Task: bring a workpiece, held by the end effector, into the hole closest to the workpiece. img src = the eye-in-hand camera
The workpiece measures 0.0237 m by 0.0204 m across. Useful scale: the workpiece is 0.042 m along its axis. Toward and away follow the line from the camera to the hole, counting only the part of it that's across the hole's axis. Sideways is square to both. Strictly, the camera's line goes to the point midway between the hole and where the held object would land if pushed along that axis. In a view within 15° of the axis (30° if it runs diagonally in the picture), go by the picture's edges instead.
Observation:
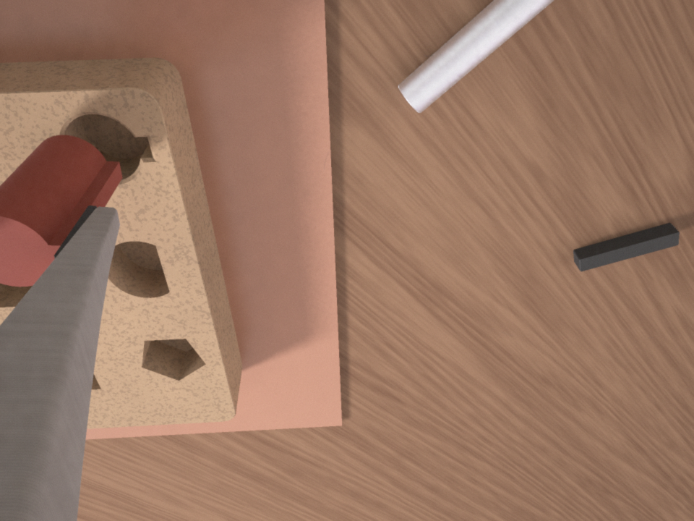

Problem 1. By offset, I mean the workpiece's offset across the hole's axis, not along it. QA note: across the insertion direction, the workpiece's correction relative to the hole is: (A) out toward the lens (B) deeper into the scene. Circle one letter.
A
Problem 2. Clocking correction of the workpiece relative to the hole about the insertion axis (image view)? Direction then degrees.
CCW 6 deg
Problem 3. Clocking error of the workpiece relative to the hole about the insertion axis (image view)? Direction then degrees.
CW 6 deg
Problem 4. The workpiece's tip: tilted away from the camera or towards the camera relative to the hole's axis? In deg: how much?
0 degrees
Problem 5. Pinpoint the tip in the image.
[73, 167]
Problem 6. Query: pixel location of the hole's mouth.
[101, 150]
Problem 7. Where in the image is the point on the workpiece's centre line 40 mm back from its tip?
[10, 248]
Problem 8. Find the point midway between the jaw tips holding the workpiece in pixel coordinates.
[41, 210]
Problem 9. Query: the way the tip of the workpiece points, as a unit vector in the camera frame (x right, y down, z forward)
[-0.05, -0.61, 0.79]
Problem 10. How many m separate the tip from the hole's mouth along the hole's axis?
0.0068 m
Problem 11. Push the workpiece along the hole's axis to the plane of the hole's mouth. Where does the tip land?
[81, 156]
